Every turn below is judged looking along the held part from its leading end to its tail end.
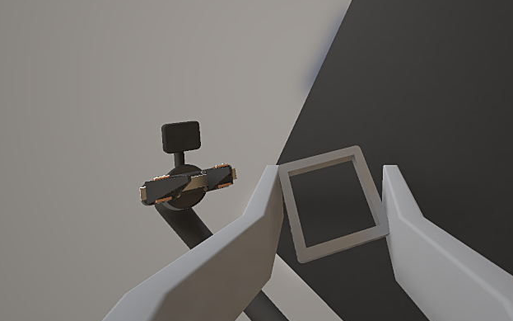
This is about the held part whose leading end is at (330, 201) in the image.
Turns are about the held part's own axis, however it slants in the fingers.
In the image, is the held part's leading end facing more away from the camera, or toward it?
Away
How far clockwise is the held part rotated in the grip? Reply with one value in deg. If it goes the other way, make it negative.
+17.3
